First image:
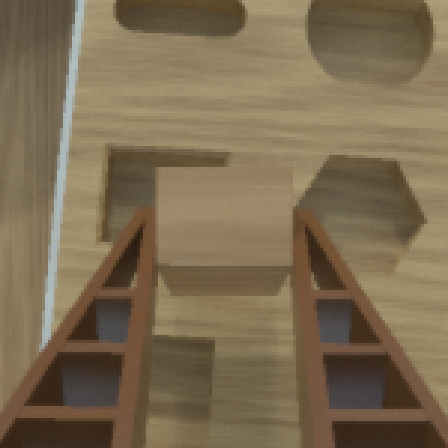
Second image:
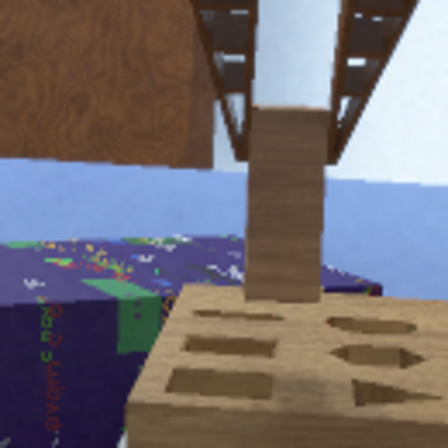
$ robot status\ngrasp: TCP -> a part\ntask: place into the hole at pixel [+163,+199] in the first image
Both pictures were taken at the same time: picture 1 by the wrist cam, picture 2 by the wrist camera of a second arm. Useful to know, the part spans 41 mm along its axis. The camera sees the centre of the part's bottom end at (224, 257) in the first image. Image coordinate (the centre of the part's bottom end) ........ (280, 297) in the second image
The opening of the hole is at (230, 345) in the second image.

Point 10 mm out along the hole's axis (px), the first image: (161, 188)
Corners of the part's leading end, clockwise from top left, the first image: (172, 218), (276, 219), (276, 296), (171, 295)
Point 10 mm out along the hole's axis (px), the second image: (232, 303)
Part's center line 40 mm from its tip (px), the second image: (288, 111)
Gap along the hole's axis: 14.2 mm
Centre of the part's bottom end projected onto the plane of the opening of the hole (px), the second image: (276, 360)
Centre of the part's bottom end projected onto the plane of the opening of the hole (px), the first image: (222, 267)

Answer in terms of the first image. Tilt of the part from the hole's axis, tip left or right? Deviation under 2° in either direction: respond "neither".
neither

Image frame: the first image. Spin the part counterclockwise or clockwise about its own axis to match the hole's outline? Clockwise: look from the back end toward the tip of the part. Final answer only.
Clockwise

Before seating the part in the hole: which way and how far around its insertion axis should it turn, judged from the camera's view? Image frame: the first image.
clockwise 4°

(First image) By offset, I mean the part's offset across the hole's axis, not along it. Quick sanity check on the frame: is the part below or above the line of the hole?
Below

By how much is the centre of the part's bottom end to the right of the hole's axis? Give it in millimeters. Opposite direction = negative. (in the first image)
10.1

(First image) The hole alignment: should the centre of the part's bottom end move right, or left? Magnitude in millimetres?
Left, 10.1 mm

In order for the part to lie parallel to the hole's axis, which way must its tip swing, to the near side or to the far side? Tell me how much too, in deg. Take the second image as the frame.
0°
